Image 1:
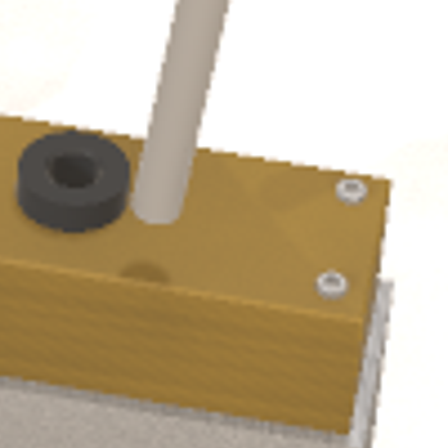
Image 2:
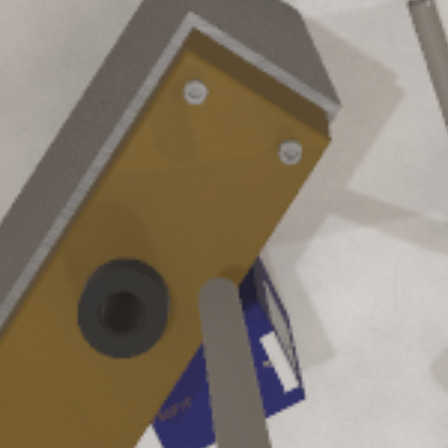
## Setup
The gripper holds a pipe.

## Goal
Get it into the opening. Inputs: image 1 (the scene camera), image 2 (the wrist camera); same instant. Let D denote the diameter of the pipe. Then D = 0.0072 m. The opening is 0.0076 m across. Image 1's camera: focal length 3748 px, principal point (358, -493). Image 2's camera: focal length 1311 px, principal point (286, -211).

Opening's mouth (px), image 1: (74, 167)
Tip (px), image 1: (156, 206)
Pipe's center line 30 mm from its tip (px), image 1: (192, 49)
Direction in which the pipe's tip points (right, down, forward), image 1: [-0.19, 0.82, 0.55]
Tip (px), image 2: (218, 298)
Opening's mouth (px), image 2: (122, 313)
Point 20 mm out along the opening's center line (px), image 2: (108, 364)
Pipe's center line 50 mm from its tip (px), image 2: (239, 421)
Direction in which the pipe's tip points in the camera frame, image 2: [-0.11, 0.05, 0.99]
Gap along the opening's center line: 5.9 mm
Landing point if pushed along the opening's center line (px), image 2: (220, 284)
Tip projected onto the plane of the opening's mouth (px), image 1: (153, 238)
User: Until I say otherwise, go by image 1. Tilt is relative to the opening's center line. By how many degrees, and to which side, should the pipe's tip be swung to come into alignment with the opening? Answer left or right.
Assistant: 6 degrees, right
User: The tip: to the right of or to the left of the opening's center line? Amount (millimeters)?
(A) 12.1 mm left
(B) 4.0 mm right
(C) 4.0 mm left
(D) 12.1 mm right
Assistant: D
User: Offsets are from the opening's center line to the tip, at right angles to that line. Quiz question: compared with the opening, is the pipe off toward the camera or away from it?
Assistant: Toward it
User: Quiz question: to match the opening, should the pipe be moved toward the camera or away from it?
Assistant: Away from it
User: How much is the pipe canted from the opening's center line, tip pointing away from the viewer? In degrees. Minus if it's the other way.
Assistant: 3
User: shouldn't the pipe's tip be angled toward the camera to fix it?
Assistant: yes
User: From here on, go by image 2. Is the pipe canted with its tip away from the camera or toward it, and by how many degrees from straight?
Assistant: Tip away from the camera, 5°
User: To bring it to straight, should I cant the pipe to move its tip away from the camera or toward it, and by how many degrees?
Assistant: Tip toward the camera, 5°
